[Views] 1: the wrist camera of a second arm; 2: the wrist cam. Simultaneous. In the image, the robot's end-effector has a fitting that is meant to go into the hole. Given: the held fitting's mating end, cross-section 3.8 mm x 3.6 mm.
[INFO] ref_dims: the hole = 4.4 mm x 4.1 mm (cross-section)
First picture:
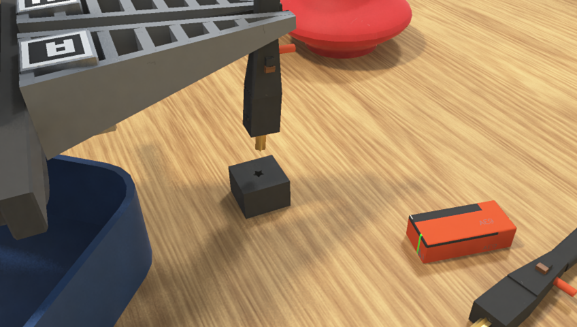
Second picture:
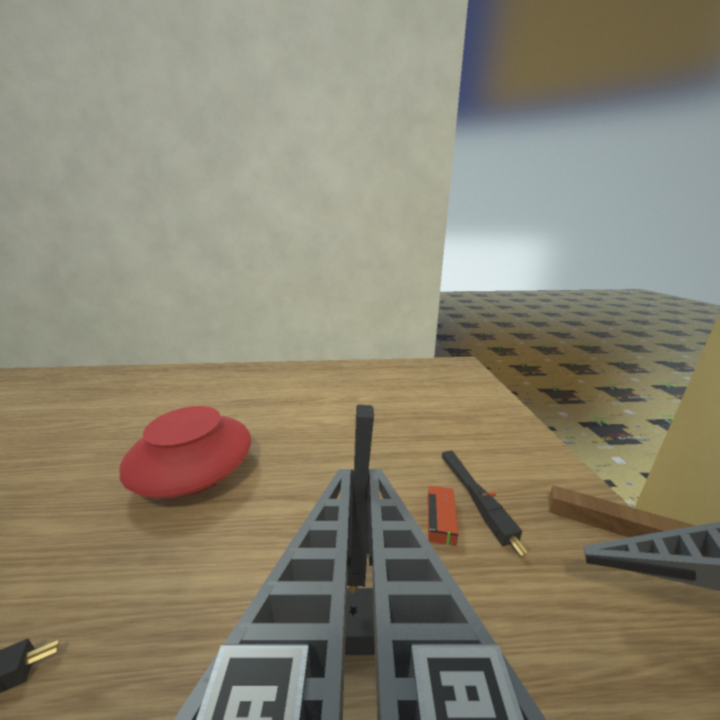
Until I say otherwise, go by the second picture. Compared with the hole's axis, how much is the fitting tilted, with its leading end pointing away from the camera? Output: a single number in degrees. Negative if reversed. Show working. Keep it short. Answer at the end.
If it were straight, the fitting would be seen about 32° from end-on
It's seen about 36° from end-on
Its back end leans 36 - 32 = 4° away from the camera, so its leading end points toward the camera
Answer: -4
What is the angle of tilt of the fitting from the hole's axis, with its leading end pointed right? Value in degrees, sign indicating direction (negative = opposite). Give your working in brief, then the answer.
Leading end at (352, 589)
50 mm back along its center line: (359, 487)
If it were straight, that would be at (351, 495)
The difference has a component of 8.3 px right
At about 2.86 px/mm, that's 8.3 / 2.86 = 2.9 mm
Its back end leans asin(2.9 / 50) = 3° that way, so its leading end points left
Answer: -3
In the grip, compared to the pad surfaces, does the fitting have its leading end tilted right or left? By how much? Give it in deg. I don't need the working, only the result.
left, 3°
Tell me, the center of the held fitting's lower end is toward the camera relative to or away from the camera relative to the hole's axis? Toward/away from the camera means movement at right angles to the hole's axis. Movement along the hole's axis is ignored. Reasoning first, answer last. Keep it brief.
The second picture: leading end at (352, 589), hole at (353, 610)
The first picture: leading end at (260, 148), hole at (258, 173)
Let g be the gap along the axis, d the offset away from the second picture's camera, and s the offset to the right in the second picture
s ≈ 0.0 mm
In the second picture it looks 6.7 mm out along the axis: 0.49 g + 0.87 d = 6.7
In the first picture it looks 9.0 mm out along the axis: 0.78 g + 0.21 d - 0.59 s = 9.0
Solving: g = 11.2 mm, d = 1.4 mm
Answer: away
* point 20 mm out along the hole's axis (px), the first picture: (255, 129)
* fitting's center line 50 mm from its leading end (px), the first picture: (266, 19)
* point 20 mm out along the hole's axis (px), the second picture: (352, 578)
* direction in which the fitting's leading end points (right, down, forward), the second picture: [-0.06, 0.95, 0.31]
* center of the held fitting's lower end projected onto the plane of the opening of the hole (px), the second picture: (353, 607)
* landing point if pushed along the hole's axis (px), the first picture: (261, 172)
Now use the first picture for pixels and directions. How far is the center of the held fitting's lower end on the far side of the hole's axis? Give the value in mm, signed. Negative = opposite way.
0.5
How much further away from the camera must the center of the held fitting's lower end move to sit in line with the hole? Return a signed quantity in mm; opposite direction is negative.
-0.5
